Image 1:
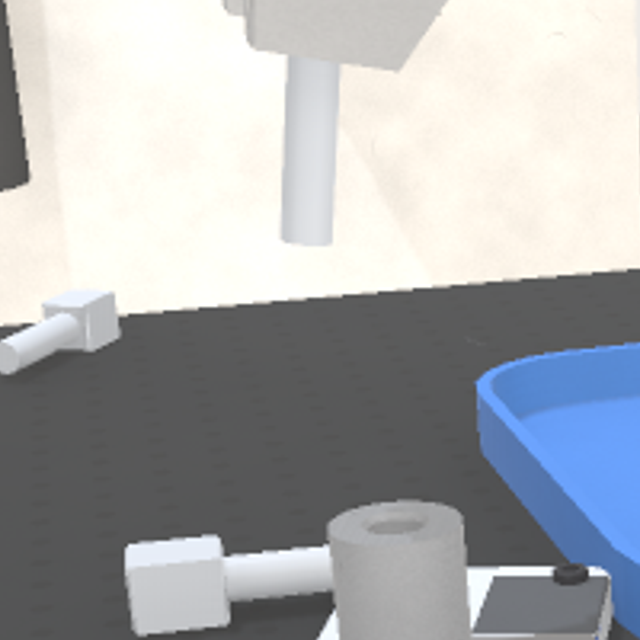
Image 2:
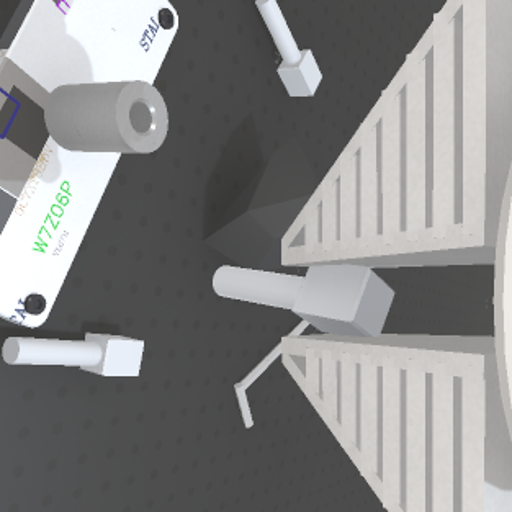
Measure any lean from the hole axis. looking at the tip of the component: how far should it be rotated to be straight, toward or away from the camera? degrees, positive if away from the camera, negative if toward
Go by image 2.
-8.2°

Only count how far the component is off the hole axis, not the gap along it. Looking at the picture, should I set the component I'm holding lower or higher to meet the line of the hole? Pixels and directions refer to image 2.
higher

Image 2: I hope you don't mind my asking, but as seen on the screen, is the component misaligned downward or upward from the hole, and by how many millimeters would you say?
Downward, 34.0 mm

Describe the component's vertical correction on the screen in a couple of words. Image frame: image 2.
Move it up
